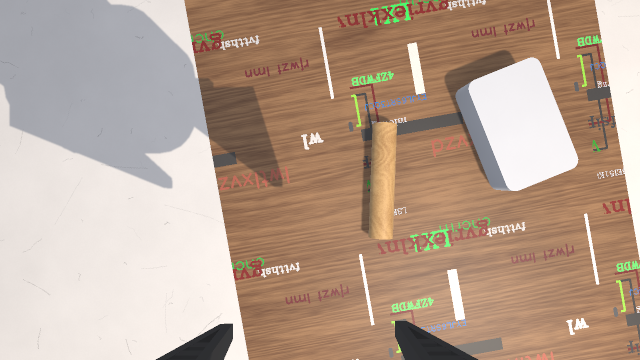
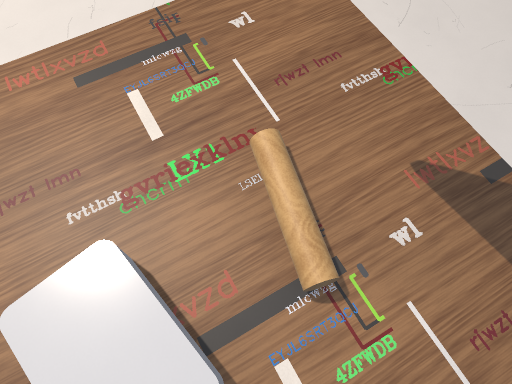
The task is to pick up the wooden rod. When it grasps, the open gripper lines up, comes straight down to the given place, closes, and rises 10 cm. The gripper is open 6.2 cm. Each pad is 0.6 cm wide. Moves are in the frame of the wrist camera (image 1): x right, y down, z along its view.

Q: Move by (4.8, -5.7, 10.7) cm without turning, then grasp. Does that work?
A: No.

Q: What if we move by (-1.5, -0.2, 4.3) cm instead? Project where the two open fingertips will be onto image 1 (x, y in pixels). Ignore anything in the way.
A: (222, 293) and (347, 291)
